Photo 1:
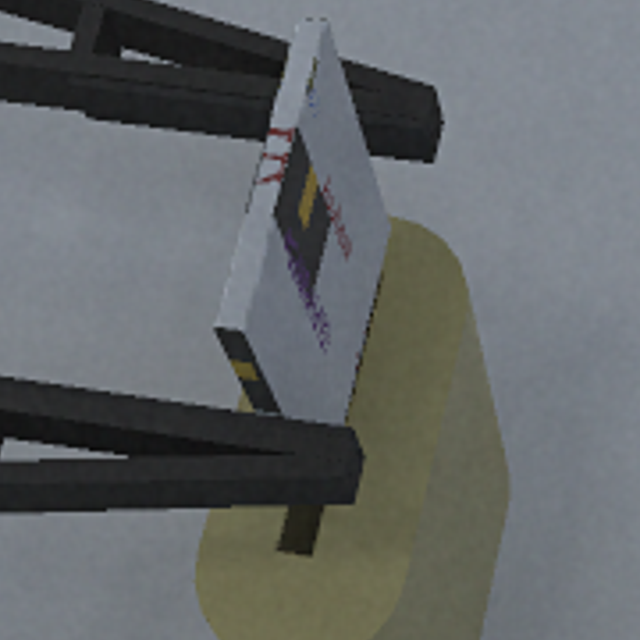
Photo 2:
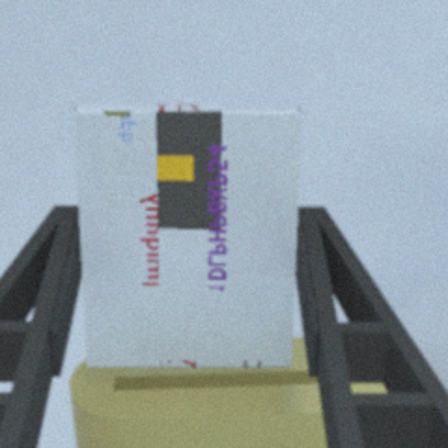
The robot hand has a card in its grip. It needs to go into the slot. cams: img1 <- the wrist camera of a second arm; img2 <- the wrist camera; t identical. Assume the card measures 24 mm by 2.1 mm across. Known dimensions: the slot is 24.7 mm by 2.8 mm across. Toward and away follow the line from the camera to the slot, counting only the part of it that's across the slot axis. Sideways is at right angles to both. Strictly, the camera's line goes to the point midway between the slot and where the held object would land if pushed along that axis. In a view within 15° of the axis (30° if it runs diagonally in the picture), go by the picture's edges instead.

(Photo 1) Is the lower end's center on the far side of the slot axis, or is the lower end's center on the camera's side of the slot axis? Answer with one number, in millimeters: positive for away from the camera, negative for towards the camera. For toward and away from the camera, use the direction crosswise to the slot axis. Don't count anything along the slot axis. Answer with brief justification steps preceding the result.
Photo 1: lower end at (346, 360), slot at (330, 408)
Photo 2: lower end at (189, 363), slot at (219, 379)
Let g be the gap along the axis, d the offset away from photo 1's camera, and s the offset to the right in photo 1
s ≈ 2.4 mm
In photo 1 it looks 3.1 mm out along the axis: 0.45 g + 0.89 d - 0.01 s = 3.1
In photo 2 it looks 2.0 mm out along the axis: 0.83 g - 0.28 d + 0.48 s = 2.0
Solving: g = 1.9 mm, d = 2.6 mm
So: 2.6
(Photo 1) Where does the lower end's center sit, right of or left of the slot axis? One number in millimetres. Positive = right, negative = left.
2.4
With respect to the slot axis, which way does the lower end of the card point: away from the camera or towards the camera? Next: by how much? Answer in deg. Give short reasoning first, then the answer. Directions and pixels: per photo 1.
If it were straight, the card would be seen about 28° from end-on
It's seen about 25° from end-on
Its upper end leans 28 - 25 = 3° towards the camera, so its lower end points away from the camera
So: away, 3°
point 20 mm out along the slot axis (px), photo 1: (287, 291)
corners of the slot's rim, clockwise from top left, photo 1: (349, 270), (382, 274), (311, 555), (276, 550)
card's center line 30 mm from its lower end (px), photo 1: (277, 183)
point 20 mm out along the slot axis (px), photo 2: (212, 228)
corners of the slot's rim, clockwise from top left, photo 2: (116, 376), (322, 369), (324, 382), (114, 389)
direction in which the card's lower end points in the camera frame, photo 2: [-0.01, 0.89, 0.45]
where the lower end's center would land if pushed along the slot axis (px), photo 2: (190, 376)
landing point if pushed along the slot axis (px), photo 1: (350, 371)
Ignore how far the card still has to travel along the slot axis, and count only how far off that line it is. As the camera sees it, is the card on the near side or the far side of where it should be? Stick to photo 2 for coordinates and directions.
the far side
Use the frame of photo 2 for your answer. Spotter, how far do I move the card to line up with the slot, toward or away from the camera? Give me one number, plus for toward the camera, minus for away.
+0.9 mm
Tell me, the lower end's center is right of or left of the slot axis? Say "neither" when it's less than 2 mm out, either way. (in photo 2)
left
